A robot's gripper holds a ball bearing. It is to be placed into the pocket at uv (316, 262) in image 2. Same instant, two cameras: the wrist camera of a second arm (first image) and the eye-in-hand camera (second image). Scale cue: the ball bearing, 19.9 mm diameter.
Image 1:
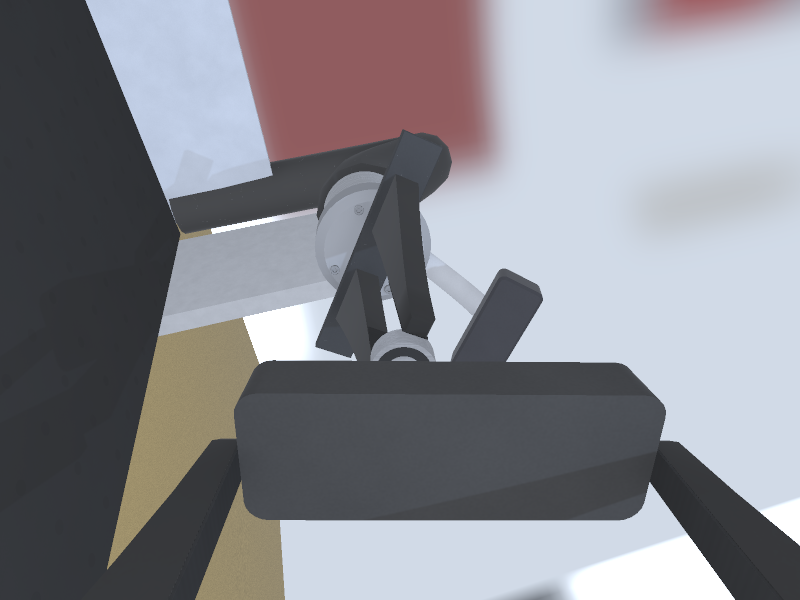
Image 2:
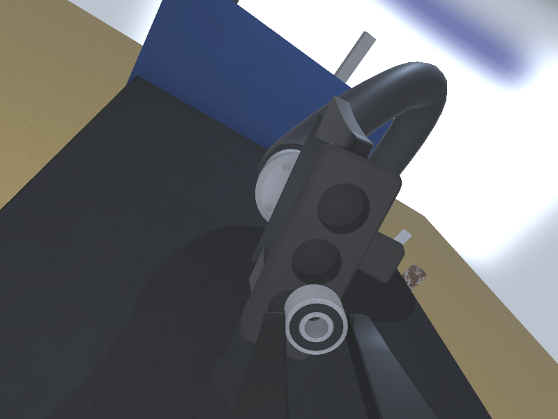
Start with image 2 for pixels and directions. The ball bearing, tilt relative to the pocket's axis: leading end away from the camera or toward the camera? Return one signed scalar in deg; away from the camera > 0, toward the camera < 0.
0
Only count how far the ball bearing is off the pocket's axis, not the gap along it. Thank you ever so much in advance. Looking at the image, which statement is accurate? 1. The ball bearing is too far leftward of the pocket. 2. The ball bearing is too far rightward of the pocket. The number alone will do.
1
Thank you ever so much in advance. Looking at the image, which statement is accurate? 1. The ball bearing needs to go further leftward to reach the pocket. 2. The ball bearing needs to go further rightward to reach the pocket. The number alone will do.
2
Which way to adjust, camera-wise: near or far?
Near.
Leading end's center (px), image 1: [403, 373]
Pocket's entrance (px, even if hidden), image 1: [441, 418]
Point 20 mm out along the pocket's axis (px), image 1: [434, 378]
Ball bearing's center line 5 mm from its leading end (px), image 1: [403, 365]
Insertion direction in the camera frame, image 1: [0.01, 0.35, -0.94]
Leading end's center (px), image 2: [313, 311]
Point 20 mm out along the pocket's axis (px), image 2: [323, 285]
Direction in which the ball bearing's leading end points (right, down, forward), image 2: [0.02, -0.24, 0.97]
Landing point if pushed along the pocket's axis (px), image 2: [306, 280]
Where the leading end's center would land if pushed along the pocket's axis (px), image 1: [407, 419]
